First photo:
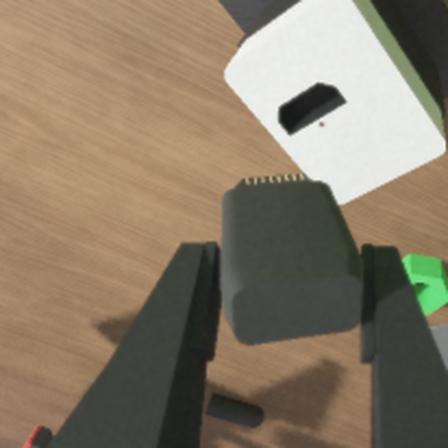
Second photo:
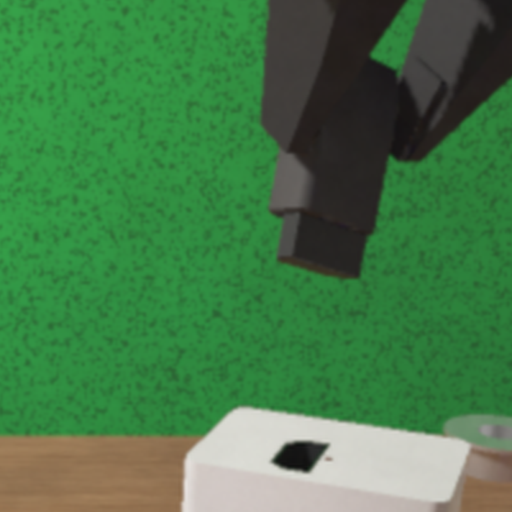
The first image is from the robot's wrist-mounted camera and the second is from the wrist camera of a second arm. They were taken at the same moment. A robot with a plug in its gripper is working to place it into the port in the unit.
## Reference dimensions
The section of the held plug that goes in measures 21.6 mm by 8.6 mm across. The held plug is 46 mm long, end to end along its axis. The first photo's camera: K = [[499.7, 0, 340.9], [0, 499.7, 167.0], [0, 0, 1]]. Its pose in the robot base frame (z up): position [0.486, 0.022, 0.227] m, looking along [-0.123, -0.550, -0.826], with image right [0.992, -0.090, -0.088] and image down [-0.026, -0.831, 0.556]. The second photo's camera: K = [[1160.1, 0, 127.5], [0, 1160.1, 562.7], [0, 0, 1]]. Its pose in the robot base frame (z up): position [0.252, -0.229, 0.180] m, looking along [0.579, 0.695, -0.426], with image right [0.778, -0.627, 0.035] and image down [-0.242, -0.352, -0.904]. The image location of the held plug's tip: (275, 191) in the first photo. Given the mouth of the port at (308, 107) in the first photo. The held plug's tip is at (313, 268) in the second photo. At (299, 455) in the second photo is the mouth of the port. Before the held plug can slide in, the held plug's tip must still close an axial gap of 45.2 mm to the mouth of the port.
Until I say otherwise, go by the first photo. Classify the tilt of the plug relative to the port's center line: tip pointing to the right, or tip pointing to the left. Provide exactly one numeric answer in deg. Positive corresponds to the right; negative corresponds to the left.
-12

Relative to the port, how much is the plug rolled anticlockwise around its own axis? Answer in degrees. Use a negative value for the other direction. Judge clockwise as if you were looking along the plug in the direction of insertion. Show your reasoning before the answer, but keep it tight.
Across its tip, its midline runs from (230, 195) to (318, 187)
Matched to the port, that would run from (240, 217) to (309, 165)
So it's rolled about 36° clockwise
Answer: -36

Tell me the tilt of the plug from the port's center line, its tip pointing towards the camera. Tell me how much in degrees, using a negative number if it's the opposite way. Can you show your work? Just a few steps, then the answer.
Tip at (275, 191)
30 mm back along its center line: (288, 257)
If it were straight, that would be at (244, 282)
The difference has a component of 29.0 px nearer to the camera
At about 3.59 px/mm, that's 29.0 / 3.59 = 8.1 mm
Its rear end leans asin(8.1 / 30) = 16° that way, so its tip points further from the camera
Answer: -16
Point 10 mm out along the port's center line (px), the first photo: (303, 122)
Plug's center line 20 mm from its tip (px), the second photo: (329, 179)
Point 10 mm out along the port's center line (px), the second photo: (303, 415)
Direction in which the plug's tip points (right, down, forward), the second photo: [-0.17, 0.98, 0.11]
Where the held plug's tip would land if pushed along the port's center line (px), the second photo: (294, 456)
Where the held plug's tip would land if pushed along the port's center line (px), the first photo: (302, 107)
